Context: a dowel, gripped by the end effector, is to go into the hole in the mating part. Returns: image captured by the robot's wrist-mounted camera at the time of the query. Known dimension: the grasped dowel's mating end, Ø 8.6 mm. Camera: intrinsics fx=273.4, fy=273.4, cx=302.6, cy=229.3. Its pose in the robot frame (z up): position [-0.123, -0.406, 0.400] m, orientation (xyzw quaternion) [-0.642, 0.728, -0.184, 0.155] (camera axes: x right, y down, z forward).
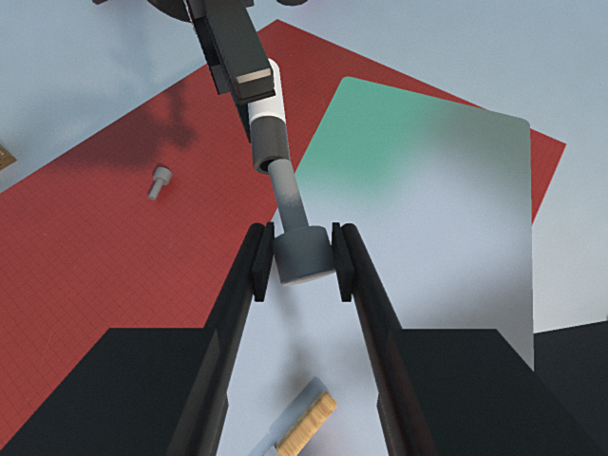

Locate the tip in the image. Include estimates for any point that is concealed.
x=279, y=165
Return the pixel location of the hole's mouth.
x=272, y=166
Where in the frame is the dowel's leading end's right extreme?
x=291, y=163
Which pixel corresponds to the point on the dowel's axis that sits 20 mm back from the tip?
x=293, y=216
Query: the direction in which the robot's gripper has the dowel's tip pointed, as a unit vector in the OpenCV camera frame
[-0.26, -0.93, 0.27]
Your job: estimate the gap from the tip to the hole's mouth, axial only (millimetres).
4.4
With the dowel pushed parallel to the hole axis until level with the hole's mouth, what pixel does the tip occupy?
x=278, y=155
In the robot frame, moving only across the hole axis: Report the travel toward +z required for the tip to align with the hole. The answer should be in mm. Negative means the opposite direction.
-7.2
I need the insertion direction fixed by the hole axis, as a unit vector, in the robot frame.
[0.98, 0.00, 0.20]
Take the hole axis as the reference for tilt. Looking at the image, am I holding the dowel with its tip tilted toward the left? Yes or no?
Yes
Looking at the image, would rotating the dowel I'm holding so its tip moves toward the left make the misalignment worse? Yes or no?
Yes
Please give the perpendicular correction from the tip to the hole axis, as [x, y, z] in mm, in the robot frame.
[1.5, 2.8, -7.2]
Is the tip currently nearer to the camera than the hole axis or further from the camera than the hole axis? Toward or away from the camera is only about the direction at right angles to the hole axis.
nearer
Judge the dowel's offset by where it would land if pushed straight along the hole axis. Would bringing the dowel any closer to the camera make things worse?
Yes
